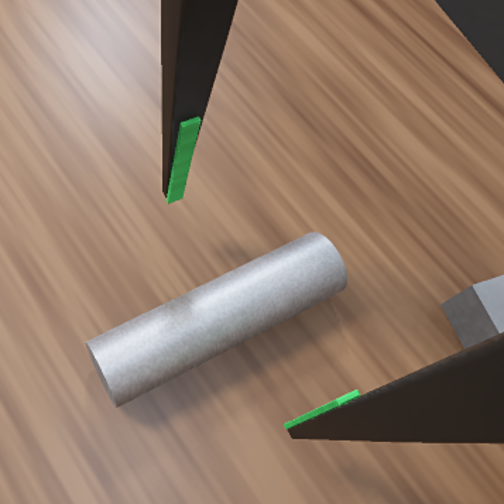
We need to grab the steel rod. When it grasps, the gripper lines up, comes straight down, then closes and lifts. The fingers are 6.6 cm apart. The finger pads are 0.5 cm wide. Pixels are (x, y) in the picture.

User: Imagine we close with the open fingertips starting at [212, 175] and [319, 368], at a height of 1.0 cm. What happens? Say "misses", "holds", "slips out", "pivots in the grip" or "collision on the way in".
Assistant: holds
